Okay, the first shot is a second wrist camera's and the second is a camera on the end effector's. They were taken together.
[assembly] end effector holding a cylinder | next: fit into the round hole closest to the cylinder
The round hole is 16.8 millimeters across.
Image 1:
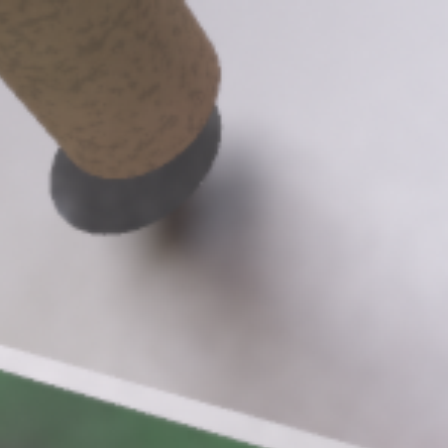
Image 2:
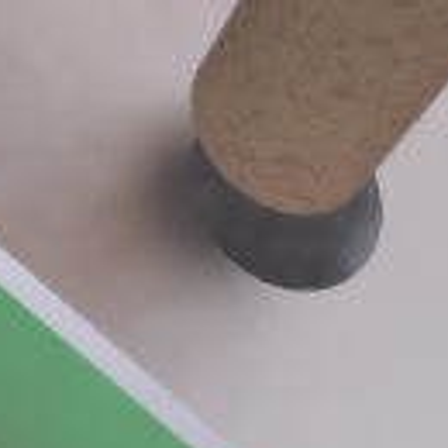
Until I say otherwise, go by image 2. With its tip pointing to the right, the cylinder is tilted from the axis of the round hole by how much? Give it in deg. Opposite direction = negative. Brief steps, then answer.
Tip at (276, 135)
10 mm back along its center line: (322, 71)
If it were straight, that would be at (319, 85)
The difference has a component of 2.9 px to the right
At about 13.22 px/mm, that's 2.9 / 13.22 = 0.2 mm
Its rear end leans asin(0.2 / 10) = 1° that way, so its tip points to the left
=> -1
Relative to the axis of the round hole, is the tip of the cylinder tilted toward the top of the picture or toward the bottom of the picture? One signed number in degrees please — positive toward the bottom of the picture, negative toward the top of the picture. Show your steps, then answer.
Tip at (276, 135)
10 mm back along its center line: (322, 71)
If it were straight, that would be at (319, 85)
The difference has a component of 15.6 px toward the top of the picture
At about 12.86 px/mm, that's 15.6 / 12.86 = 1.2 mm
Its rear end leans asin(1.2 / 10) = 7° that way, so its tip points toward the bottom of the picture
=> +7
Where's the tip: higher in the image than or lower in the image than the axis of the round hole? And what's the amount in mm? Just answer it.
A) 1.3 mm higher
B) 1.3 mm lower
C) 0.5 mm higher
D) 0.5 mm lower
A
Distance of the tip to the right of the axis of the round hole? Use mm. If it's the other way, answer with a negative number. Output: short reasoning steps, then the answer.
Tip at (276, 135), round hole at (288, 192)
Gap along the axis ≈ 7.2 mm
Pushed straight in, it lands at (248, 167)
Its miss has a component of 41.9 px to the left
Scale that way ≈ 12.0 px/mm
Offset = 41.9 / 12.0 = 3.5 mm
=> -3.5
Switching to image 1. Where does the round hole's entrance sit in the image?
(132, 155)
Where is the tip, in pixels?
(143, 107)
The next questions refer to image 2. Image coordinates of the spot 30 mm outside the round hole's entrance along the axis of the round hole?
(430, 44)
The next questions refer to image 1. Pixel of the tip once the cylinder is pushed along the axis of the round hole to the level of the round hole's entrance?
(170, 152)
